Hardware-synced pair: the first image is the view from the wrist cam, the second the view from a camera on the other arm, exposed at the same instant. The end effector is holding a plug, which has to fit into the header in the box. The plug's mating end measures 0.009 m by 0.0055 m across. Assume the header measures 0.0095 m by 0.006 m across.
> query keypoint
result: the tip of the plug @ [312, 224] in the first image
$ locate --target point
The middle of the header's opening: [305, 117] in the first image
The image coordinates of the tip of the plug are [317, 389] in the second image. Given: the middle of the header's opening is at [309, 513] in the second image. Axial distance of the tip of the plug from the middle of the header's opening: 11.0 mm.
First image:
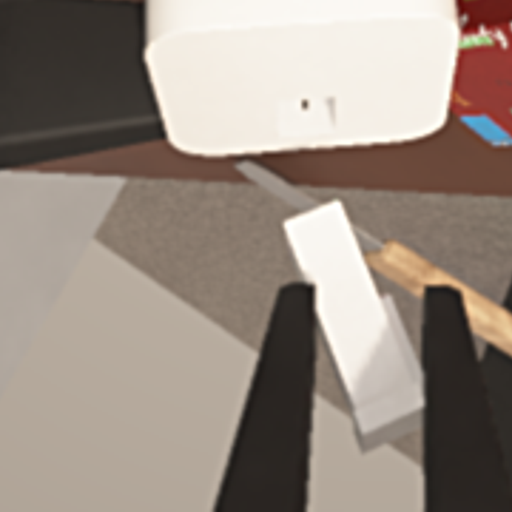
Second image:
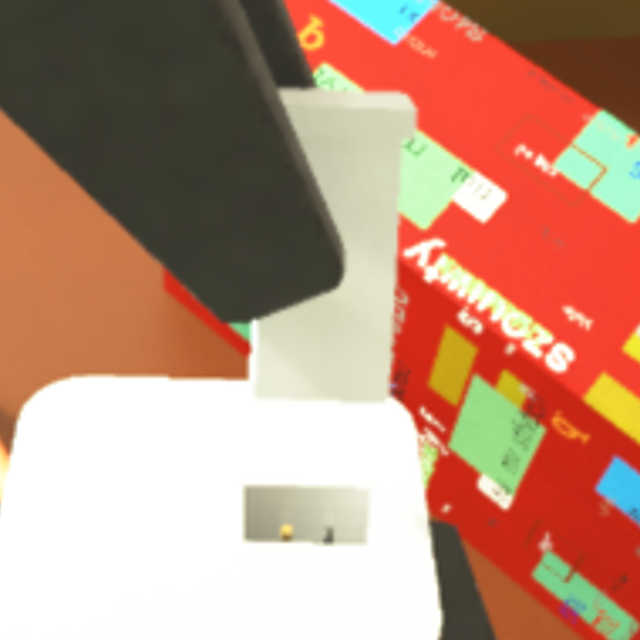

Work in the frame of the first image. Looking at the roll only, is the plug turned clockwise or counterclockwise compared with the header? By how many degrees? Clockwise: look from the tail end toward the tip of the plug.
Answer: Counterclockwise, 1 deg

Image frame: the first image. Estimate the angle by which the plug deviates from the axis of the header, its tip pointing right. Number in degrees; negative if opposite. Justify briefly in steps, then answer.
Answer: Tip at [312, 224]
20 mm back along its center line: [392, 429]
If it were straight, that would be at [325, 447]
The difference has a component of 69.0 px right
At about 11.25 px/mm, that's 69.0 / 11.25 = 6.1 mm
Its tail end leans asin(6.1 / 20) = 18° that way, so its tip points left
Final answer: -18

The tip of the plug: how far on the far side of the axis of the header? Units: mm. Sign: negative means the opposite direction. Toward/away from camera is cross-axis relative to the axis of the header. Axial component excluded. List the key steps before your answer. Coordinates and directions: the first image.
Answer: The first image: tip at [312, 224], header at [305, 117]
The second image: tip at [317, 389], header at [309, 513]
Let g be the gap along the axis, d the offset away from the first image's camera, and s the offset to the right in the first image
s ≈ 0.0 mm
In the first image it looks 10.1 mm out along the axis: 0.93 g + 0.38 d = 10.1
In the second image it looks 0.0 mm across the axis (right is positive): 1.0 d - 0.08 s = 0.0
Solving: g = 10.9 mm, d = 0.0 mm
Final answer: 0.0
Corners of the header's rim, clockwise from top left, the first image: [274, 101], [335, 96], [335, 133], [278, 137]
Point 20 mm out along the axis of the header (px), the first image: [317, 320]
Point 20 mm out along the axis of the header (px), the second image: [325, 278]
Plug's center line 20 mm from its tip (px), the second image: [332, 99]
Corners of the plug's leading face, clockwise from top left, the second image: [250, 372], [379, 377], [387, 406], [252, 402]
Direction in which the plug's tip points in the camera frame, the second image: [-0.05, 0.99, 0.11]
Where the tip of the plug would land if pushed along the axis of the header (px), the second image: [309, 514]
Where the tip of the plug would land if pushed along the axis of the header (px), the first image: [305, 117]
